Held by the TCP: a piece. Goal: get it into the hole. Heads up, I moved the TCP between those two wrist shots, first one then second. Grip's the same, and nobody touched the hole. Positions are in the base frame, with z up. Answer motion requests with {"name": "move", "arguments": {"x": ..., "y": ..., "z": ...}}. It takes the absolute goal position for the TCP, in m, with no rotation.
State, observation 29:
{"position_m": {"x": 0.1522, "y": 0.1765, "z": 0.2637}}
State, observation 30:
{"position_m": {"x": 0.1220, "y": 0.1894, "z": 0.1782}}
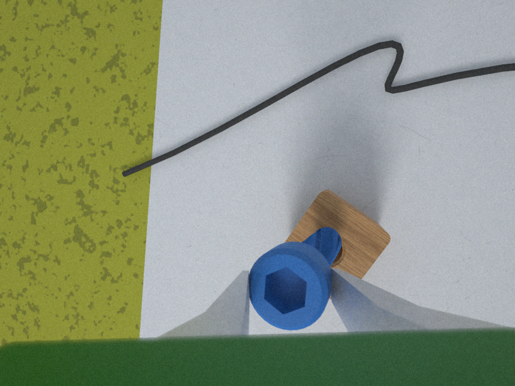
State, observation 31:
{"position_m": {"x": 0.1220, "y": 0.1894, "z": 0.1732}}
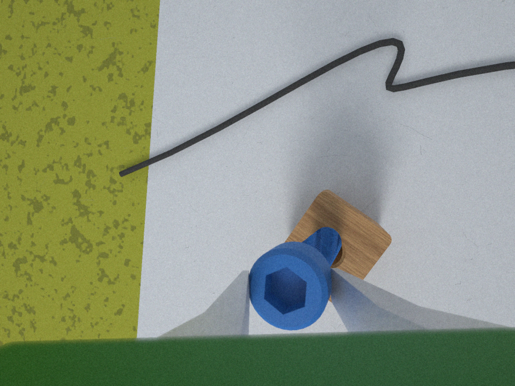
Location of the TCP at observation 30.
{"x": 0.1220, "y": 0.1894, "z": 0.1782}
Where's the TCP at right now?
{"x": 0.1220, "y": 0.1894, "z": 0.1732}
